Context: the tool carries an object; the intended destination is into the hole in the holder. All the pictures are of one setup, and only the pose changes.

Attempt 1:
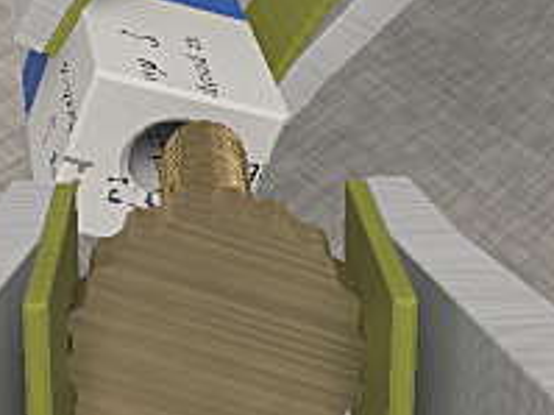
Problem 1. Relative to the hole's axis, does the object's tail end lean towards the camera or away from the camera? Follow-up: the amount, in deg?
towards, 17 degrees

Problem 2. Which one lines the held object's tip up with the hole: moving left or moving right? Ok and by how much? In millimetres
left, 4 mm

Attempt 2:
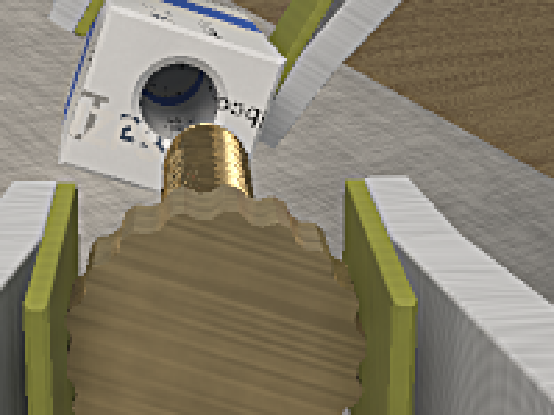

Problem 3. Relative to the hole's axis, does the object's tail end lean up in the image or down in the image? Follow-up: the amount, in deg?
down, 3 degrees

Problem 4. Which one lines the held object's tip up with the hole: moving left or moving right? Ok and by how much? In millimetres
left, 2 mm

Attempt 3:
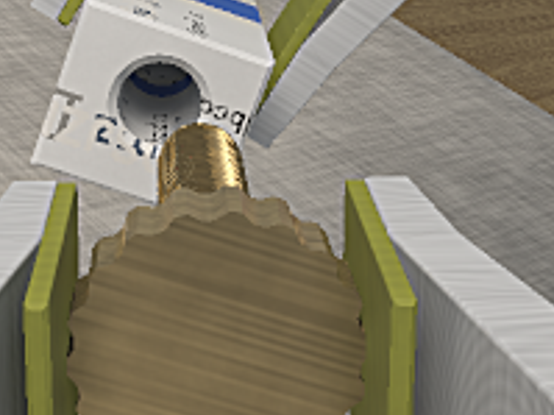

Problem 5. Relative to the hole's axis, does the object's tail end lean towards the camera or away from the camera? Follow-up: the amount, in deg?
0 degrees

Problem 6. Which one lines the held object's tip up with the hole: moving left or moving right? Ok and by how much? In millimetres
left, 6 mm

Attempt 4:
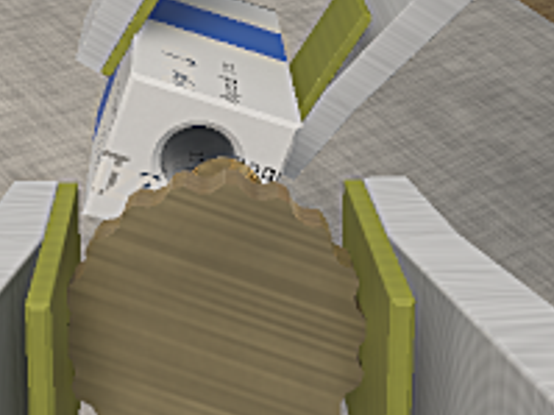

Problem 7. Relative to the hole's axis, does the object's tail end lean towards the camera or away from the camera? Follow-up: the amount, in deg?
towards, 14 degrees

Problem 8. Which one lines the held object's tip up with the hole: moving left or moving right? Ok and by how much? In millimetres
left, 4 mm

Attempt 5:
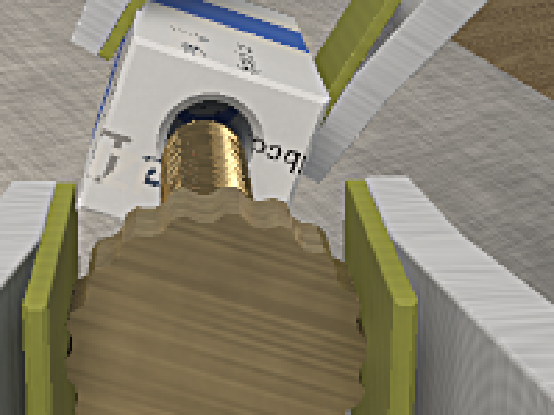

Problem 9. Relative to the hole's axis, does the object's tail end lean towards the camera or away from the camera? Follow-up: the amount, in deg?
0 degrees

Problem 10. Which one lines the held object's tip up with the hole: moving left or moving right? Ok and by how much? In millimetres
right, 1 mm
